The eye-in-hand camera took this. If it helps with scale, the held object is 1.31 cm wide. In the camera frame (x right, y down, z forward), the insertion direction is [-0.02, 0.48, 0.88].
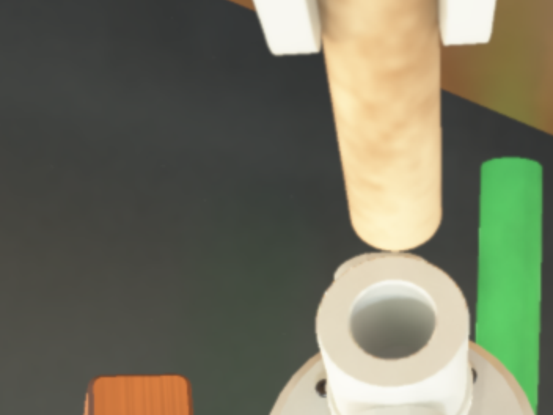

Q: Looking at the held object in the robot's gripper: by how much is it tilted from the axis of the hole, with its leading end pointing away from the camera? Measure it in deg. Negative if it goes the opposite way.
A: -0.8

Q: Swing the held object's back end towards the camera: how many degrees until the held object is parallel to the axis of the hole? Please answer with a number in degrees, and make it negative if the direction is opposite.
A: 0.8

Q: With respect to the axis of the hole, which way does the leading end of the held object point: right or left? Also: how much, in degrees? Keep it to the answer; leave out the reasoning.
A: left, 0.1 degrees

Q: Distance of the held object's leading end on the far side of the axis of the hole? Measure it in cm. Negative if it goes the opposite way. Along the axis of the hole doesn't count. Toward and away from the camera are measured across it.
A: -0.3

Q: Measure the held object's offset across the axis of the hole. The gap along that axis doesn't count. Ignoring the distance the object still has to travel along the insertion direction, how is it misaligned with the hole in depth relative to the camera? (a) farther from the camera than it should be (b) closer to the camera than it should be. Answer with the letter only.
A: b

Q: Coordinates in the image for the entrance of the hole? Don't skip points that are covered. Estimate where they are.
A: (392,319)

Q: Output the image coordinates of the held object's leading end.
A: (396,216)

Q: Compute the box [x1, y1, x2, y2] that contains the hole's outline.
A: [349, 282, 435, 358]

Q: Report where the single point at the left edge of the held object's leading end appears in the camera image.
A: (358,220)

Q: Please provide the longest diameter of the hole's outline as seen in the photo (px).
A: 87 px

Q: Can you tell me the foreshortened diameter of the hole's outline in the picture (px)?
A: 75 px

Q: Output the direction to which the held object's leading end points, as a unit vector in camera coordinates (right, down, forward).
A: [-0.02, 0.49, 0.87]

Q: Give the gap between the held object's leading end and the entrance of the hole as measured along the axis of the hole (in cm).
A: 3.7 cm

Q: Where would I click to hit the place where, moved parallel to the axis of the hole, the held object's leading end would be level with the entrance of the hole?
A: (406,333)
